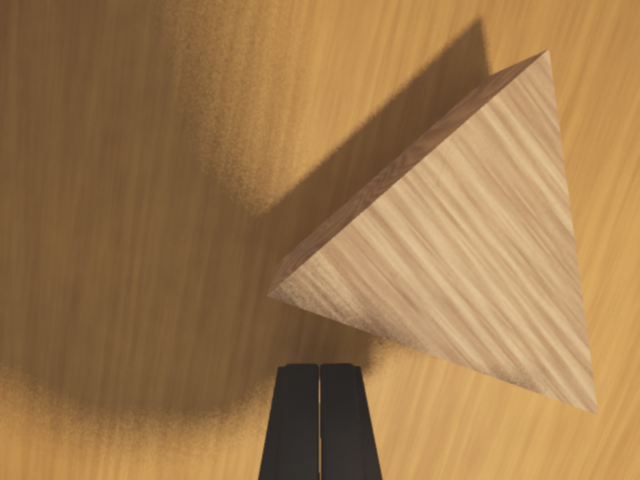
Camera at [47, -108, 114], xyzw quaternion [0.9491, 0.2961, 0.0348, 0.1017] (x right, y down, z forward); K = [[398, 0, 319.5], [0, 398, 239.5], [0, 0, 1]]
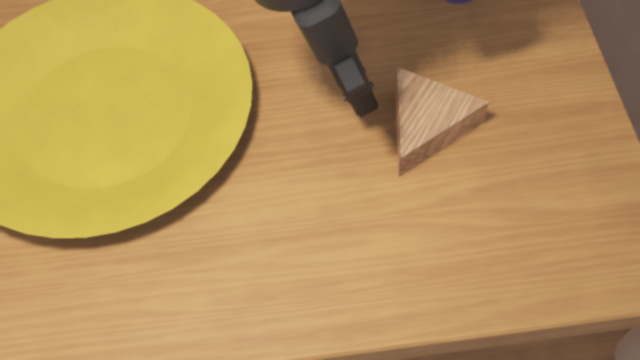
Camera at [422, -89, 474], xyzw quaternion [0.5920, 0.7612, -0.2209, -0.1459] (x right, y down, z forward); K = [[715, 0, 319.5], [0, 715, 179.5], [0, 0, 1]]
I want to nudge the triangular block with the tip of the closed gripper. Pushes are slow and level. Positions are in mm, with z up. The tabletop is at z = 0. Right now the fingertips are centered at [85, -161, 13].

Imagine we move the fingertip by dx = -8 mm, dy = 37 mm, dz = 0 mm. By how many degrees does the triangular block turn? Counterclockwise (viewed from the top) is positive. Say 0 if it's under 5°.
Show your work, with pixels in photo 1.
The push goes from [319, 387] to [374, 270].
In photo 1, it goes mostly up.
The center of mass is at [450, 250].
The push's line passes left of the center of mass.
Pushing up, left of the center of mass, turns it clockwise.
Answer: -19
